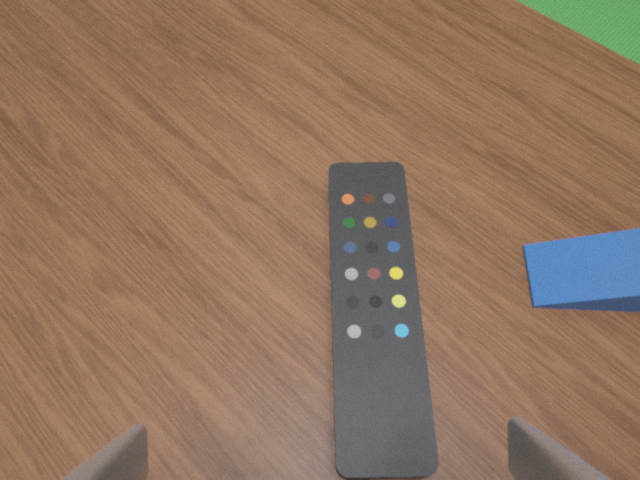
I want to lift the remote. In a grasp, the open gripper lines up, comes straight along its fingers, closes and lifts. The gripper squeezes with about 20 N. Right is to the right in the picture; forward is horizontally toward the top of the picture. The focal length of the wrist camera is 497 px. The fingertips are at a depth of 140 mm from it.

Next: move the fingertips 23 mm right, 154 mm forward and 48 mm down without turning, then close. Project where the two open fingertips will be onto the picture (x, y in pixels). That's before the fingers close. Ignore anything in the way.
(272, 136) and (469, 132)

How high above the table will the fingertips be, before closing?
64 mm

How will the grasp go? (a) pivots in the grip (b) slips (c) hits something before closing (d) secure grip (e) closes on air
e
